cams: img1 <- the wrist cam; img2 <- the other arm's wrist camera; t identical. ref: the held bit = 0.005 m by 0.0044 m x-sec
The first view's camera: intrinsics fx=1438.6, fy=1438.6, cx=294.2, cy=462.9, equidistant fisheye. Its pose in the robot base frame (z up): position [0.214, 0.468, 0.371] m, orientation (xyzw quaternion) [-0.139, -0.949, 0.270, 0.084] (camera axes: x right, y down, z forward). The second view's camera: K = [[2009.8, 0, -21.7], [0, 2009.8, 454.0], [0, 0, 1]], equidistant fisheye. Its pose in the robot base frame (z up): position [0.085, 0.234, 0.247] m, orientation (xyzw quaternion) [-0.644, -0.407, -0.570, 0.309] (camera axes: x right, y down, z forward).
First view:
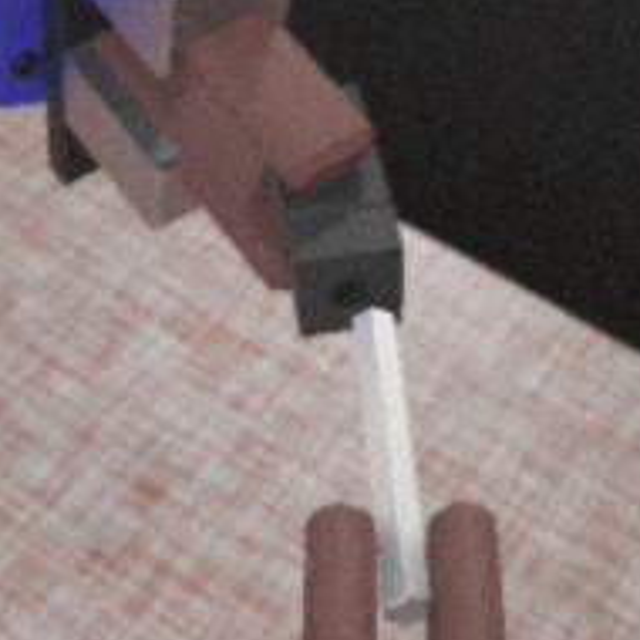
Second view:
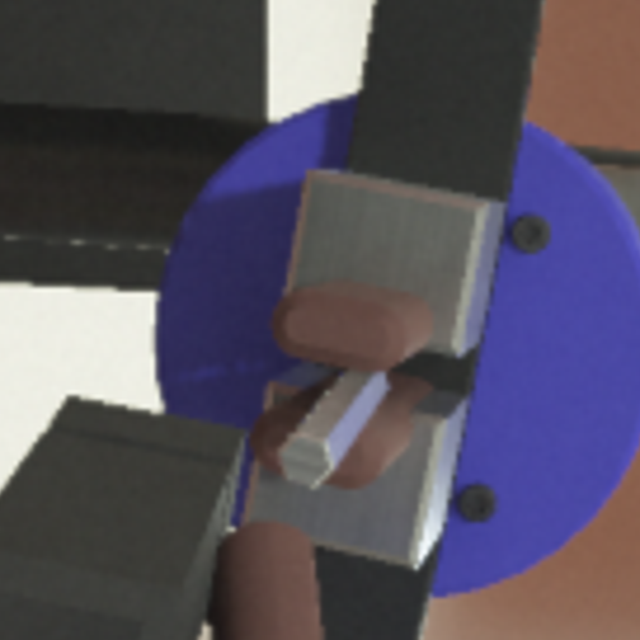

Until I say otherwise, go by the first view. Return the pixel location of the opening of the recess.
(351, 293)
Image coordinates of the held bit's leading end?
(372, 322)
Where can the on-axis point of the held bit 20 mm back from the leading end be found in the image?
(389, 460)
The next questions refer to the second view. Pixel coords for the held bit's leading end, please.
(305, 460)
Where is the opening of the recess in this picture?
(144, 491)
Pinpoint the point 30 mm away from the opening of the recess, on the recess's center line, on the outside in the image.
(201, 380)
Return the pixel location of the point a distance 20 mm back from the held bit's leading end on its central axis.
(339, 415)
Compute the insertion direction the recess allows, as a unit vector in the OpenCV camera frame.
[-0.25, 0.32, -0.91]
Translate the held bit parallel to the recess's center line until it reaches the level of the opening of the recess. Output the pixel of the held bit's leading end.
(286, 523)
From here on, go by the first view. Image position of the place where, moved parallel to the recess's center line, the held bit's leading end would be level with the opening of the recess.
(348, 229)
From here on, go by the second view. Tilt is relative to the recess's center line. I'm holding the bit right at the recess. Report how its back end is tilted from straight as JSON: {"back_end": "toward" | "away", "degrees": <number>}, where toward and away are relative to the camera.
{"back_end": "away", "degrees": 4.8}
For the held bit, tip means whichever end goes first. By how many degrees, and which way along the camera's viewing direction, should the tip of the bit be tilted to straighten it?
4.8° away from the camera
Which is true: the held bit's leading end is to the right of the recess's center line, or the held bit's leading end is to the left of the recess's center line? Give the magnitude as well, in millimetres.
11 mm right
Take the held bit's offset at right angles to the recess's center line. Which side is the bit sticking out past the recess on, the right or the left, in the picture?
right
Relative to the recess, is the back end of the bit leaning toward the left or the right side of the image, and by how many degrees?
Toward the right side, 5.7 degrees
